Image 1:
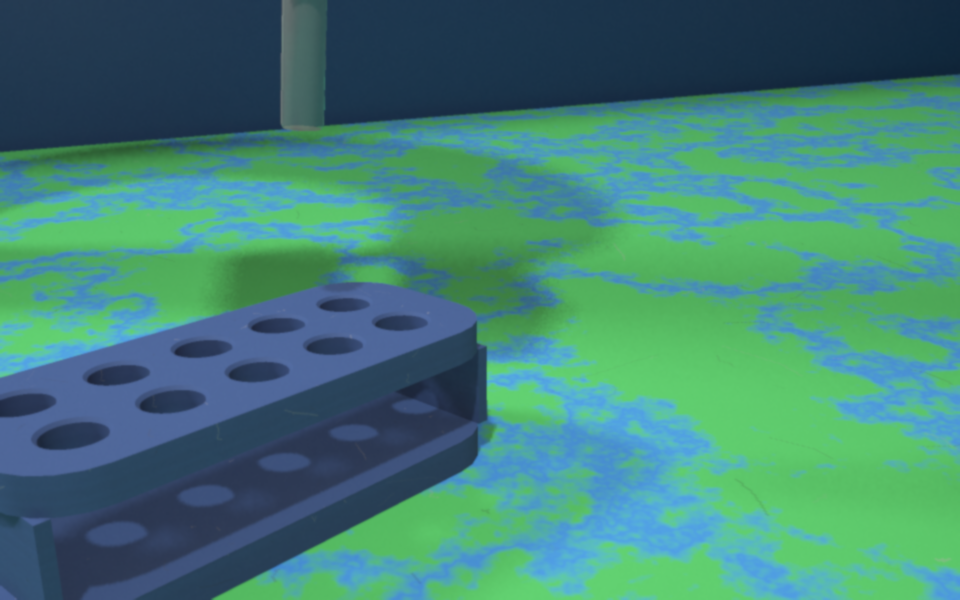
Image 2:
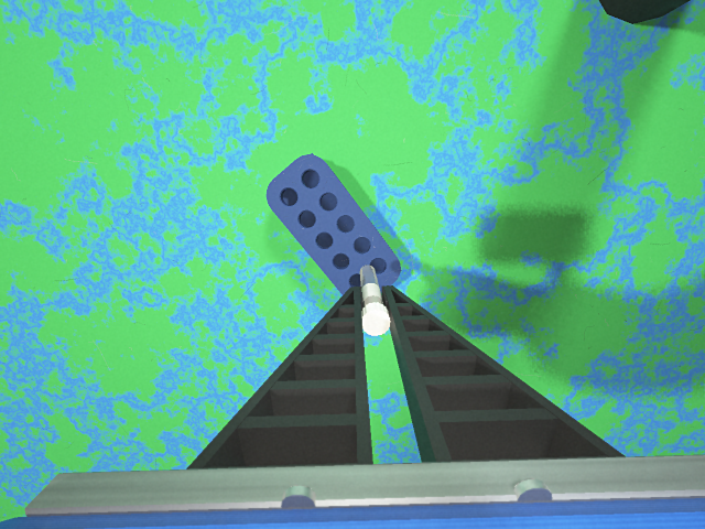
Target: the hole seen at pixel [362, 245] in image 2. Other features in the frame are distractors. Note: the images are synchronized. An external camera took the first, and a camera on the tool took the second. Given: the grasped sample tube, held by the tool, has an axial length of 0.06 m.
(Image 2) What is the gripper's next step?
Swing the grasped sample tube's rear end 4.5° up in the image, pivoting on its tip. Move the grasped sample tube 2 mm left and 8 mm up in the image. Then guide it straight in.
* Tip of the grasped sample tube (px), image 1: [302, 128]
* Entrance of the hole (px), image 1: [278, 323]
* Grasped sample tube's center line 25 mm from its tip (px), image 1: [304, 9]
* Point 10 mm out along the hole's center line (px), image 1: [275, 281]
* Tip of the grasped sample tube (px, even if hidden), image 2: [367, 271]
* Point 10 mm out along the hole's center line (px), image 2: [362, 248]
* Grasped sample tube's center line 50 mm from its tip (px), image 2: [373, 310]
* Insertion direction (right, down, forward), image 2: [0.01, -0.25, 0.97]
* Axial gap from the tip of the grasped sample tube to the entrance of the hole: 44 mm
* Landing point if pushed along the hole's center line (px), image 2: [364, 256]
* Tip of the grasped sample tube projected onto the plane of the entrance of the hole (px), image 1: [313, 318]
